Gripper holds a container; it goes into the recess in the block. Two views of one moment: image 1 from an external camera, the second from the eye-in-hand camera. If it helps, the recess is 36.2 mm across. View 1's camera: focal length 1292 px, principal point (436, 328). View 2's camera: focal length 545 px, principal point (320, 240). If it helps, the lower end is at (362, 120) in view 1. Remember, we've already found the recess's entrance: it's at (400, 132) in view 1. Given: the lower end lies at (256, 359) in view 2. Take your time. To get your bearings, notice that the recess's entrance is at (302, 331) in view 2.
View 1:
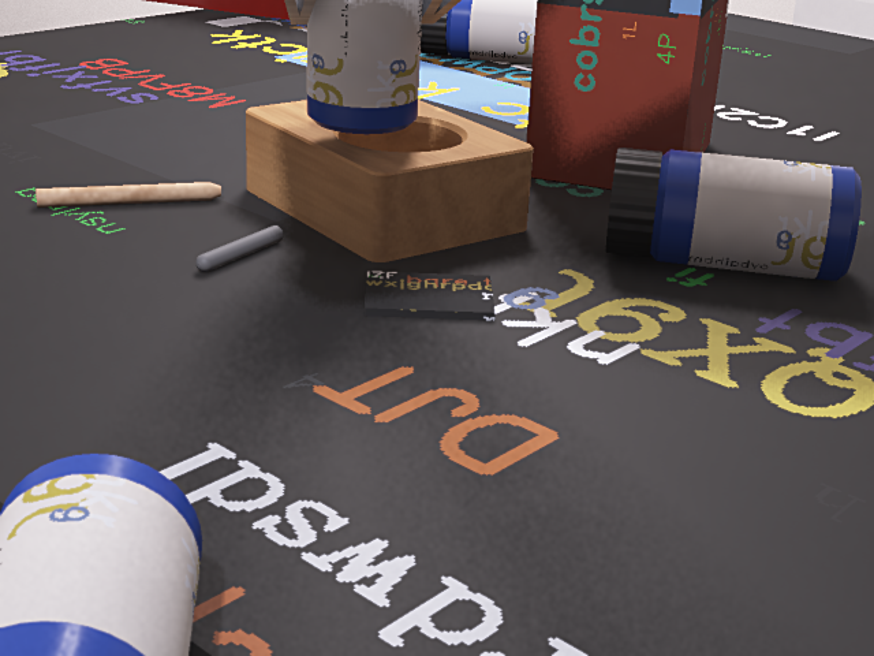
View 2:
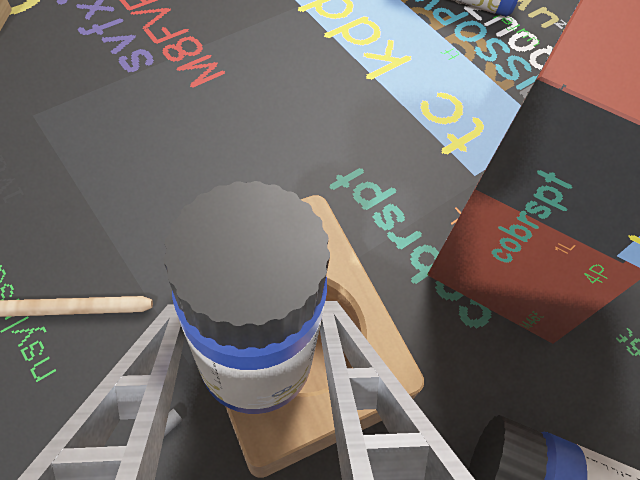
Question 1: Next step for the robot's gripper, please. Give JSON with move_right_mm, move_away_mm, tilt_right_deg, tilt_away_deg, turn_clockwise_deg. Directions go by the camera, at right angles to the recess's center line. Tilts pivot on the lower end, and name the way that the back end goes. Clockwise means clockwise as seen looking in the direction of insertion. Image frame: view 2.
{"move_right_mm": 12.9, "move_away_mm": 11.1, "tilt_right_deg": 0, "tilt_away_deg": 0, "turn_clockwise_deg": 0}
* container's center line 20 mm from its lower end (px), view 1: (363, 48)
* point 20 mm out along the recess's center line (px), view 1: (403, 63)
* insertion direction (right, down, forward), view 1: [-0.05, 0.91, 0.41]
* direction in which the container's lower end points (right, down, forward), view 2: [-0.08, 0.49, 0.87]
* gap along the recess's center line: 0.0066 m
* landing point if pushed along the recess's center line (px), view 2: (257, 366)
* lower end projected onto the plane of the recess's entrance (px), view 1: (361, 143)
